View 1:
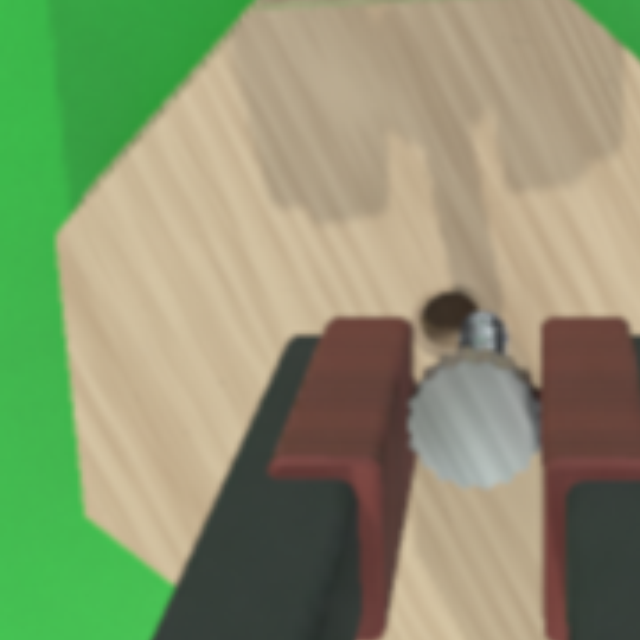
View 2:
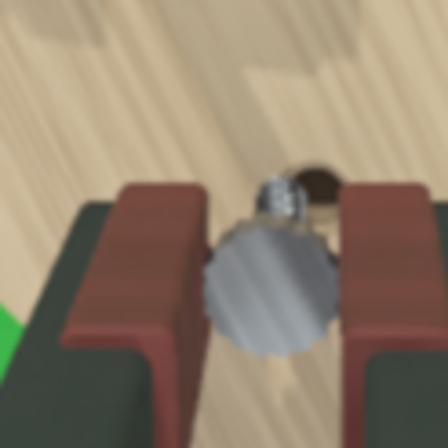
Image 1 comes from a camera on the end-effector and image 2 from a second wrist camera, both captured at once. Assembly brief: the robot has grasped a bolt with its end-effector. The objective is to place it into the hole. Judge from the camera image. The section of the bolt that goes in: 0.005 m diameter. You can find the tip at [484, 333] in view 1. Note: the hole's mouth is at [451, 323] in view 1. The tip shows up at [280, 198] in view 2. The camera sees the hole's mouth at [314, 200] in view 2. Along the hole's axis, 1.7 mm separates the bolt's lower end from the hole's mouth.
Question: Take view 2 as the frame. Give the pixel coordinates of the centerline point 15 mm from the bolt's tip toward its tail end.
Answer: [275, 254]
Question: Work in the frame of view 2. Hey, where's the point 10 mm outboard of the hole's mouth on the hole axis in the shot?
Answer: [302, 236]
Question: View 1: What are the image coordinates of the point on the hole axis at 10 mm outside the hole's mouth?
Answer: [457, 357]
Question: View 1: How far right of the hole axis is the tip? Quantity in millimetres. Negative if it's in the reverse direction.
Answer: 3.1
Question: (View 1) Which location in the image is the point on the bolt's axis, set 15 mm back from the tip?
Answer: [478, 388]
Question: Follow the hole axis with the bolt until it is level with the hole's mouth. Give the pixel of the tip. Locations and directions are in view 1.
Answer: [482, 328]
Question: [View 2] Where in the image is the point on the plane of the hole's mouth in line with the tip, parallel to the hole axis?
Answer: [282, 192]
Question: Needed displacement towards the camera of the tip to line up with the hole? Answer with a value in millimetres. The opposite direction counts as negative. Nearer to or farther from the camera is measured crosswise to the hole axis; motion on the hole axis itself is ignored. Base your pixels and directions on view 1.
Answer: 1.2
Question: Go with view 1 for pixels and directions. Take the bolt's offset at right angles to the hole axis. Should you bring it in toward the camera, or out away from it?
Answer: In toward the camera
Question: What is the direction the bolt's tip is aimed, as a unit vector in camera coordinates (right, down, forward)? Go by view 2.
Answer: [0.08, -0.22, 0.97]
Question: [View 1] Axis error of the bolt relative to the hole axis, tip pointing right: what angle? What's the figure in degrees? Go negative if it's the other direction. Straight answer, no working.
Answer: 6.1
